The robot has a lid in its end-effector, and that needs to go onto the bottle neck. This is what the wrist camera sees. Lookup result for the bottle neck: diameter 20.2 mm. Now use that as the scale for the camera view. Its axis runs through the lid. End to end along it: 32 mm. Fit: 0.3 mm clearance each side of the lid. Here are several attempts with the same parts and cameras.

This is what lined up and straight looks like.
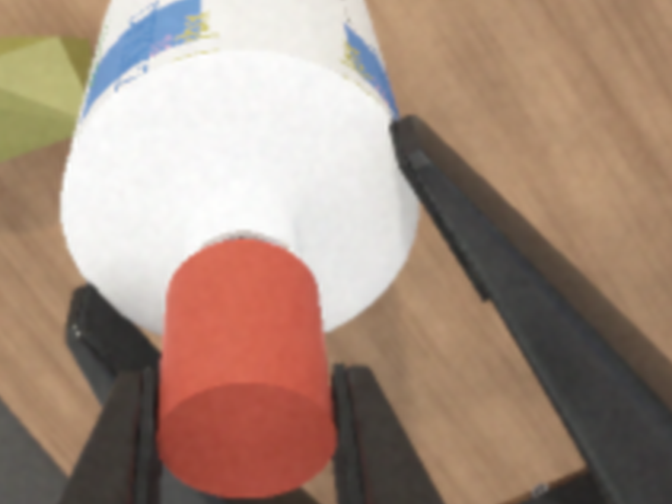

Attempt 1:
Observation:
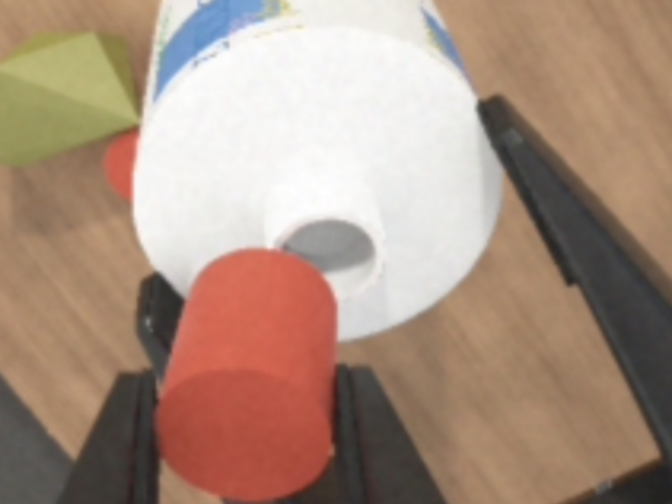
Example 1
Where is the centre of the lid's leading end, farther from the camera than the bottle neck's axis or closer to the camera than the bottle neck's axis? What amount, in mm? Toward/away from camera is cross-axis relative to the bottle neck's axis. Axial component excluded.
8.0 mm farther
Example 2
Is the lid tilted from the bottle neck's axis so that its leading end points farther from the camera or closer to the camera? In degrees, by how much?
6 deg farther
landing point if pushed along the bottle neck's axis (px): [261, 302]
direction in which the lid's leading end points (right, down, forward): [0.08, -0.42, 0.90]

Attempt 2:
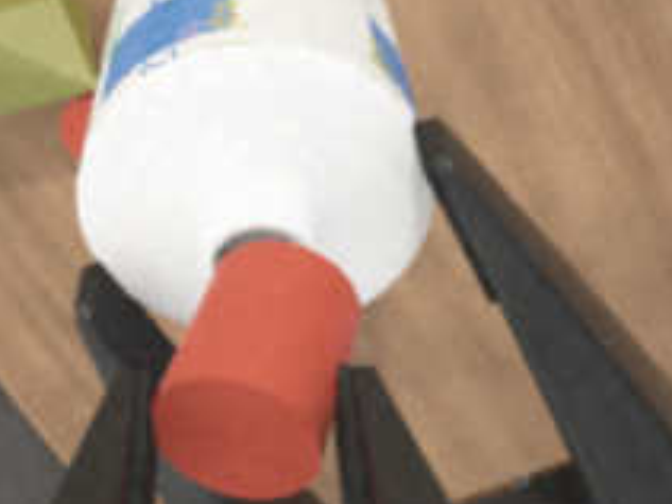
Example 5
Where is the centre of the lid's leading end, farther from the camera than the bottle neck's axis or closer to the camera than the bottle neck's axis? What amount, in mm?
0.3 mm farther
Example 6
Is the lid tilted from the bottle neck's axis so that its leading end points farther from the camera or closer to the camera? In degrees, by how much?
4 deg farther
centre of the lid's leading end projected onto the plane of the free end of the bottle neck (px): [283, 266]
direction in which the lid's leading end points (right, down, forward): [0.24, -0.51, 0.83]

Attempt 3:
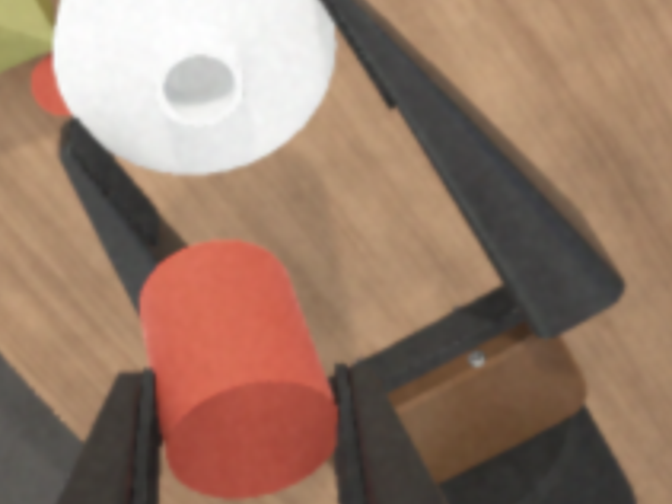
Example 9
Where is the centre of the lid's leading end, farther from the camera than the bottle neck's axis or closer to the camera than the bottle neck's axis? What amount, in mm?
3.6 mm farther
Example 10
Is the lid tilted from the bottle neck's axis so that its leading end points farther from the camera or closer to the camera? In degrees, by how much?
1 deg closer
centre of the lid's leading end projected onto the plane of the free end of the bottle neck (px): [192, 102]
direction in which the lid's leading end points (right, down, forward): [-0.22, -0.52, 0.83]
